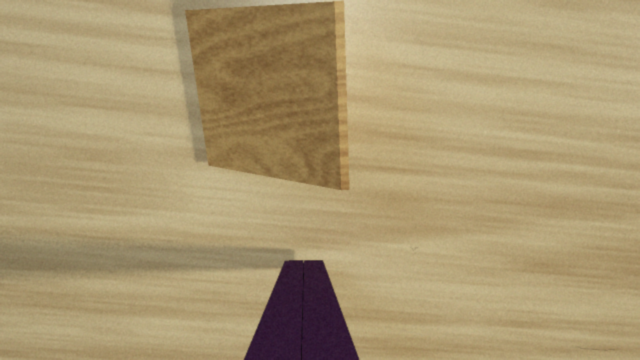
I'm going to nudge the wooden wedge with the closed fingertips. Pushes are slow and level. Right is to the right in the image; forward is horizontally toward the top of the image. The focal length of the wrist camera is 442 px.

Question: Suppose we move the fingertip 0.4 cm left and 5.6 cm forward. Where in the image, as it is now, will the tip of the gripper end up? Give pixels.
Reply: (286, 90)

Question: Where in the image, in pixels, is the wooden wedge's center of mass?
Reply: (286, 92)

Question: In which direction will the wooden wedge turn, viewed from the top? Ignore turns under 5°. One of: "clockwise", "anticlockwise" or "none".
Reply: none
